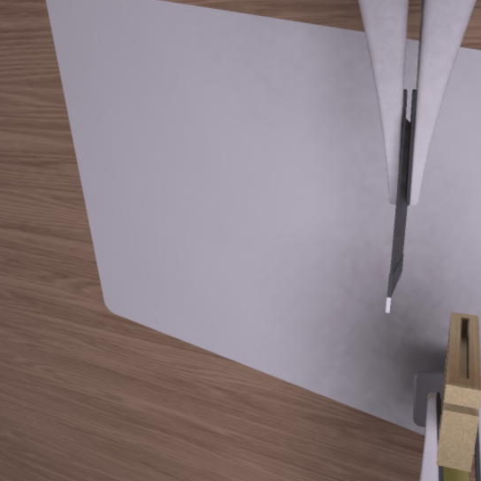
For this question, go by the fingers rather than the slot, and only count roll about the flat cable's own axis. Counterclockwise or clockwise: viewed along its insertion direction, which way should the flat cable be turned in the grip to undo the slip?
It should be turned counterclockwise in the grip.
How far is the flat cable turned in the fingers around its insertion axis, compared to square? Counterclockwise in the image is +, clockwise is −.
-8°
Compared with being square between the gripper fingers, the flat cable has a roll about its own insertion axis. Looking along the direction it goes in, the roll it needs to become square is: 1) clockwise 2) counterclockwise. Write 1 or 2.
2
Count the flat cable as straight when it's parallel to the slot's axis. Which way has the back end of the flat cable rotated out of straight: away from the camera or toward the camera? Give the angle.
Away from the camera, 8°
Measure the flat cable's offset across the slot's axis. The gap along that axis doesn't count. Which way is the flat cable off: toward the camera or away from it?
Away from the camera, 15 mm.
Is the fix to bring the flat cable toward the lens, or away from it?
Toward the lens, 15 mm.
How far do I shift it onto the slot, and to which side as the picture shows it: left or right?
19 mm to the right
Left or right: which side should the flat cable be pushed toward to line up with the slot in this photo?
right
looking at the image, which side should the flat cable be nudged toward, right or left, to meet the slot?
right
